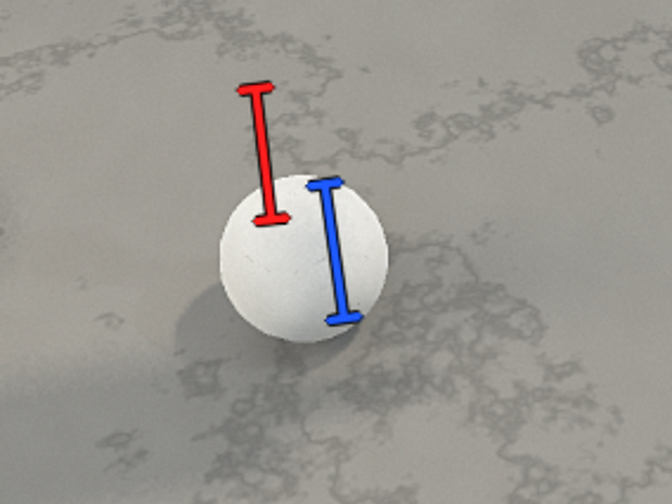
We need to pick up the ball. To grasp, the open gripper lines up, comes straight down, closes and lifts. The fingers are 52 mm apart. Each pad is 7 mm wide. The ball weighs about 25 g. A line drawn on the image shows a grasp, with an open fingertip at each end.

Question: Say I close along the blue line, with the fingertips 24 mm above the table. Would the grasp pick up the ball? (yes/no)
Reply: yes
